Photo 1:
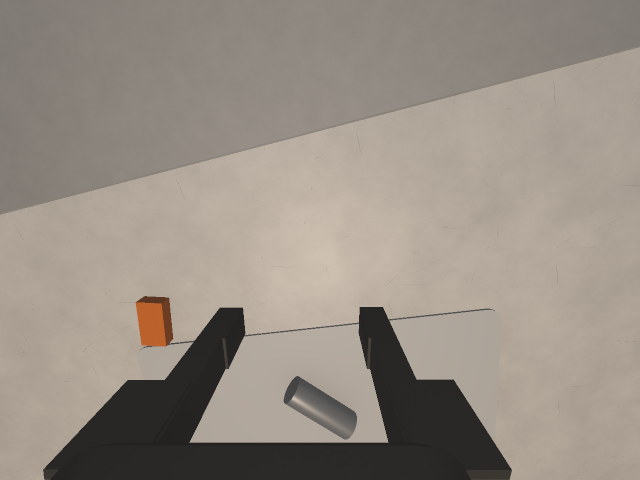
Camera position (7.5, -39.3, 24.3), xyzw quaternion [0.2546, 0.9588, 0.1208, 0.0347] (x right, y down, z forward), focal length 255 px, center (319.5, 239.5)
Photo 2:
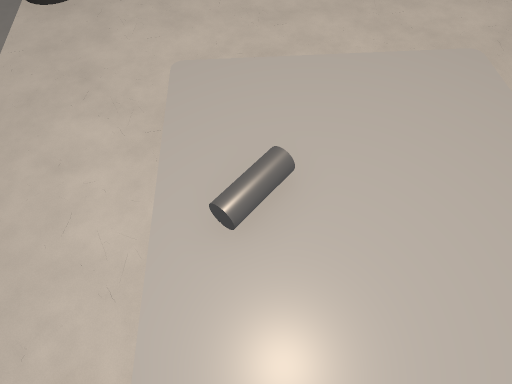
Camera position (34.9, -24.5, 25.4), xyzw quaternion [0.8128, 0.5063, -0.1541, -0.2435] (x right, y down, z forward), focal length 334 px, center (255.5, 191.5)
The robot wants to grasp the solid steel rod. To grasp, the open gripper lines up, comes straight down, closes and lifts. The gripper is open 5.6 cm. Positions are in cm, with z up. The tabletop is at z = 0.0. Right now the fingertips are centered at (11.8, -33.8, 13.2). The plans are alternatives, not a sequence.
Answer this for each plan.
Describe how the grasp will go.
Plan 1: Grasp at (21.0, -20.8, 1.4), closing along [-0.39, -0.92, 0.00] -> A finger hits the solid steel rod on the way in.
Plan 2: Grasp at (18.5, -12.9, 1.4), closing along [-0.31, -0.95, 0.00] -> A finger hits the solid steel rod on the way in.
